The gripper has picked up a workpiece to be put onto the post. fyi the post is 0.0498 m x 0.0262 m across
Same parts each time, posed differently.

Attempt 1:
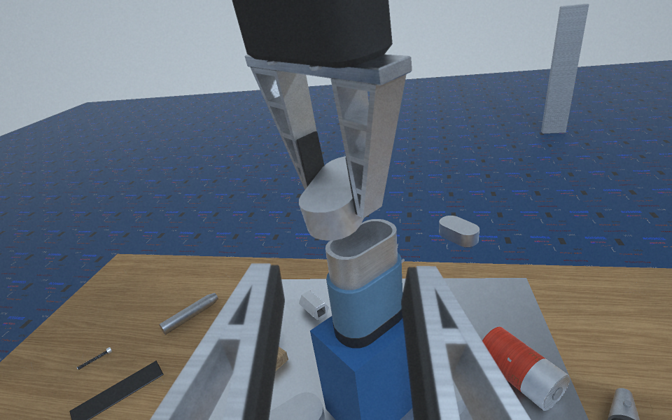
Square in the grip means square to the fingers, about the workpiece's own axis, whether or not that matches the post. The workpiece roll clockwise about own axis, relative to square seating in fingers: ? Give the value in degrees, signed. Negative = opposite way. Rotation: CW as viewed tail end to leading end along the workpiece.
-26.0

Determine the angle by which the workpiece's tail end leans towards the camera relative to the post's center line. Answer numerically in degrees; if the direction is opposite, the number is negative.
5.8

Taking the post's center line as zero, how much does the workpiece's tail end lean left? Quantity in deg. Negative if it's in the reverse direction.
6.6

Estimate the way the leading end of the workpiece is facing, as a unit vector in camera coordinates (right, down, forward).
[0.22, 0.79, 0.57]

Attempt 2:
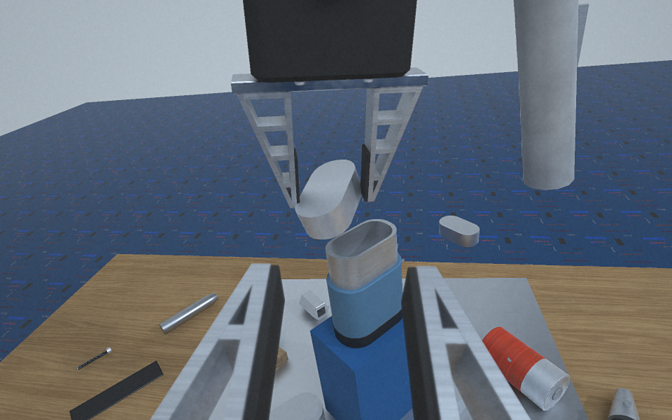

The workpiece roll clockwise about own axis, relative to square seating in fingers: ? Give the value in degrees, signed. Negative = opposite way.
28.3

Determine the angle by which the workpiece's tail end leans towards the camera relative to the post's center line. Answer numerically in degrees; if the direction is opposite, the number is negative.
9.0

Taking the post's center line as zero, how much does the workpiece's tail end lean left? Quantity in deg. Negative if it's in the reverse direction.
12.5

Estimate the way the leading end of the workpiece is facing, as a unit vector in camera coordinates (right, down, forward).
[0.32, 0.73, 0.60]

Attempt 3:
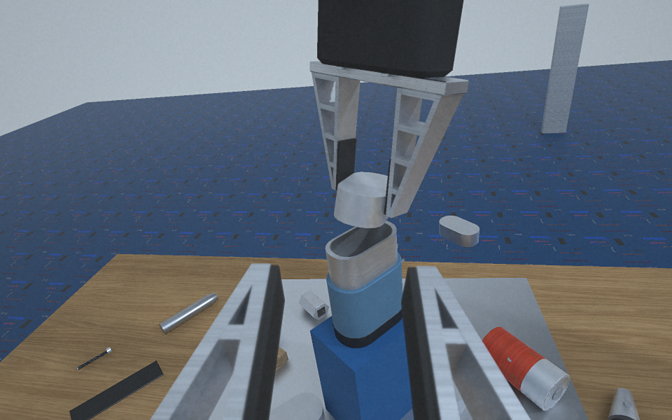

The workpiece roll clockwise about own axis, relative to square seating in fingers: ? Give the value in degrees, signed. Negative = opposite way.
-30.5

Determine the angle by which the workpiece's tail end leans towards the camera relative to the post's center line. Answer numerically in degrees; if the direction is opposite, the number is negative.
-9.7

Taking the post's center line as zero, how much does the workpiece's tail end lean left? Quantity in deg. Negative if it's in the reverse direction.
-13.6

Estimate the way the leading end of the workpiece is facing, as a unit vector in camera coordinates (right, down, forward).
[-0.13, 0.93, 0.35]

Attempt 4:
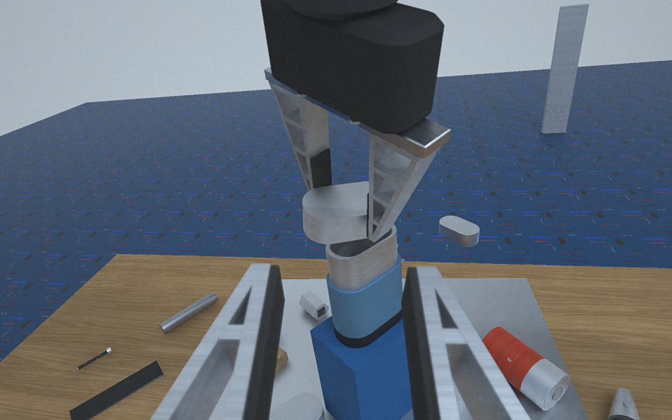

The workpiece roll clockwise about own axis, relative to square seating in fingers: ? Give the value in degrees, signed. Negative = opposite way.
29.1

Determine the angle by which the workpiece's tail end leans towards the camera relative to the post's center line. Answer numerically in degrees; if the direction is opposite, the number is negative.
10.3

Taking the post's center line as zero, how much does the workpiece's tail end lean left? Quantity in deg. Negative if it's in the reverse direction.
-8.5

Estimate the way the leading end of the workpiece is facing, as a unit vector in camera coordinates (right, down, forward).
[-0.04, 0.77, 0.64]

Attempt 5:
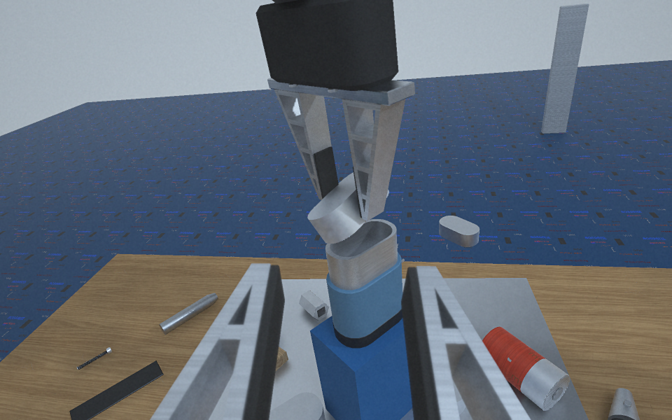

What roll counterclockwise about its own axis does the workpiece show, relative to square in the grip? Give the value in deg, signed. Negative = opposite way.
10.3

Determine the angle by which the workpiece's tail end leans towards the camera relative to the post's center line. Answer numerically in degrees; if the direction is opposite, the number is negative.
-7.7

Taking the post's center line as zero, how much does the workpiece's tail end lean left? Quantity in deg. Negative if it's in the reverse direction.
26.4

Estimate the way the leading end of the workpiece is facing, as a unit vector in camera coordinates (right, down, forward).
[0.54, 0.78, 0.31]

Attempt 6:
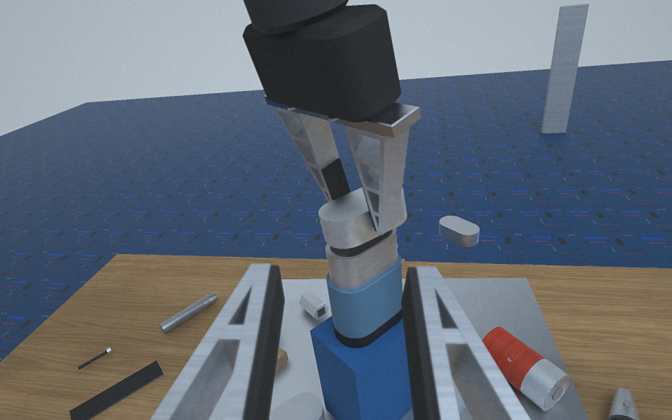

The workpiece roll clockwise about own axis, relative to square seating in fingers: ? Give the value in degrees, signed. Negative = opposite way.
9.9

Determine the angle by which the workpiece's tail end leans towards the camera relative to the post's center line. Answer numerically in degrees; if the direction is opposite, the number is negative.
-2.6

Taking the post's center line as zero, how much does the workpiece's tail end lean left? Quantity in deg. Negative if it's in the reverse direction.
5.5

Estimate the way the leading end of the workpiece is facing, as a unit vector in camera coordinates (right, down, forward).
[0.21, 0.87, 0.45]
